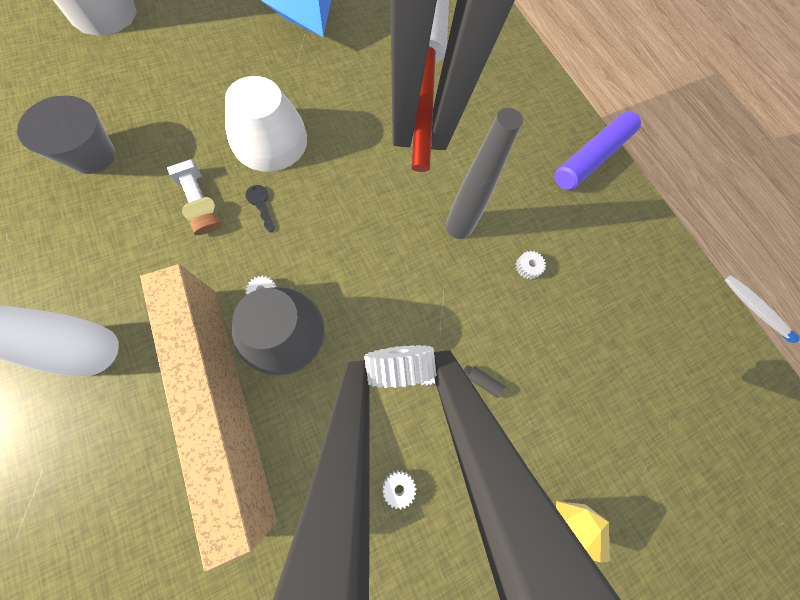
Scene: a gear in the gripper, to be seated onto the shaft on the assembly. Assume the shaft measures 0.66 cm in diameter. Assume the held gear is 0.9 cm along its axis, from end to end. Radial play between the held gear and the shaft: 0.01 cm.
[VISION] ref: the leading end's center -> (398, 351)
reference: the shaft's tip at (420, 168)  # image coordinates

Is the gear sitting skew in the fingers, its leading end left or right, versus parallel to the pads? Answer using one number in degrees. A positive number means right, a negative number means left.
0
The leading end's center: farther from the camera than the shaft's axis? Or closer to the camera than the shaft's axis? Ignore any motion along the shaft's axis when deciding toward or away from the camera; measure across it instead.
Closer
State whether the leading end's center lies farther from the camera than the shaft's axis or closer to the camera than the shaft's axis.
Closer
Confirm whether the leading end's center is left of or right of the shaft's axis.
Left
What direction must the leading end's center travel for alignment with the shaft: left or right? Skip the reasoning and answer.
Right
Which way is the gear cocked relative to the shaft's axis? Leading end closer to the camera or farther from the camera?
Closer
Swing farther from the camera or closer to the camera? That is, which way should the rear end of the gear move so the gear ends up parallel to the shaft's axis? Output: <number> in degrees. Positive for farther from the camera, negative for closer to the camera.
-3
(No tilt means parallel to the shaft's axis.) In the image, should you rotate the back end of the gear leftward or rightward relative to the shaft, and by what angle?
Leftward, 9°
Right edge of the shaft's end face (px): (430, 168)
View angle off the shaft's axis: 68°
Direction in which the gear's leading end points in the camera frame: [-0.11, -0.99, -0.02]
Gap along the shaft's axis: 64.0 mm
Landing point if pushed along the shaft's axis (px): (408, 162)
